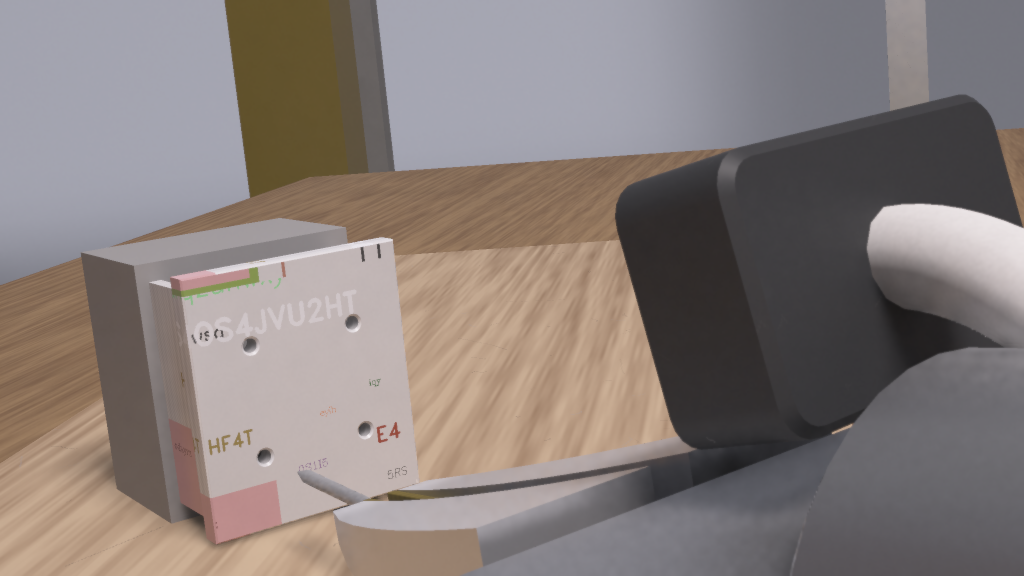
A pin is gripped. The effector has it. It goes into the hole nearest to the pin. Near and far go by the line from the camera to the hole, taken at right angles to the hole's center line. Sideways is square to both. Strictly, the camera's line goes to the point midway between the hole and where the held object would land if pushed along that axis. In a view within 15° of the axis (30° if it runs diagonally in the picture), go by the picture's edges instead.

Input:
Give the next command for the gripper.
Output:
It's lined up and straight, so guide it straight in.

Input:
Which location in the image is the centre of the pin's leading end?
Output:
(298, 472)

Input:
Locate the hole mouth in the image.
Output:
(265, 457)

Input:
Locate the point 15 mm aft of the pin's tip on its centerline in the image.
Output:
(329, 487)

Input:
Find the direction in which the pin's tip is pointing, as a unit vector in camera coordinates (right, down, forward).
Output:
[-0.57, -0.10, 0.82]

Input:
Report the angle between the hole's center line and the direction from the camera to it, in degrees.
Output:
27.9

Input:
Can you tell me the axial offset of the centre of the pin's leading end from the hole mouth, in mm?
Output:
16.6

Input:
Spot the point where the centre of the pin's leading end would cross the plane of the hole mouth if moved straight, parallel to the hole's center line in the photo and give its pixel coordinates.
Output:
(265, 457)

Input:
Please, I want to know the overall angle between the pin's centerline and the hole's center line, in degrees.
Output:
0.2
